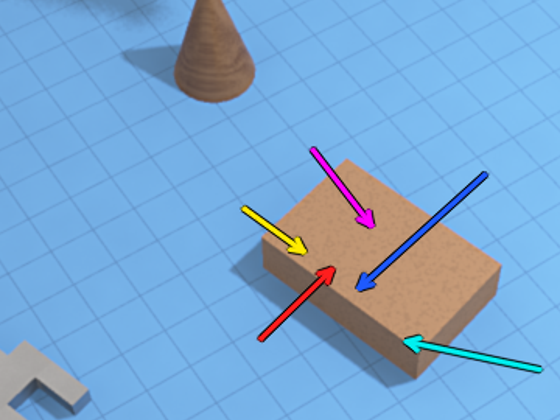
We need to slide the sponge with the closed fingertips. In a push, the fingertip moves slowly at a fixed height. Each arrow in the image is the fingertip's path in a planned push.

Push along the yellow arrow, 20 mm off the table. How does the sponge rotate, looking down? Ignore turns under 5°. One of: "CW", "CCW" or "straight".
CCW
